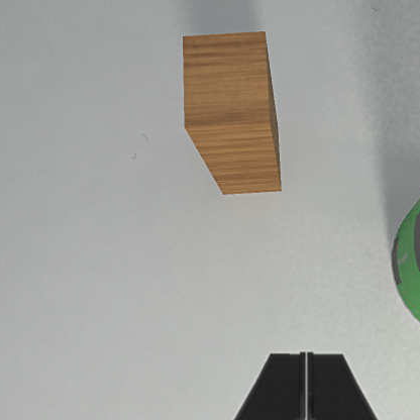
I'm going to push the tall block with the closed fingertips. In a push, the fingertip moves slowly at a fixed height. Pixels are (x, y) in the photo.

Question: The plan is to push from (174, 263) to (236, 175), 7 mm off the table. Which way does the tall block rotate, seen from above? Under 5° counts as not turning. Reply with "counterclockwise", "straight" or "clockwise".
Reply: straight

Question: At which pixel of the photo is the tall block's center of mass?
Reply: (240, 127)

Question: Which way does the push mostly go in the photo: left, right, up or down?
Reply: up
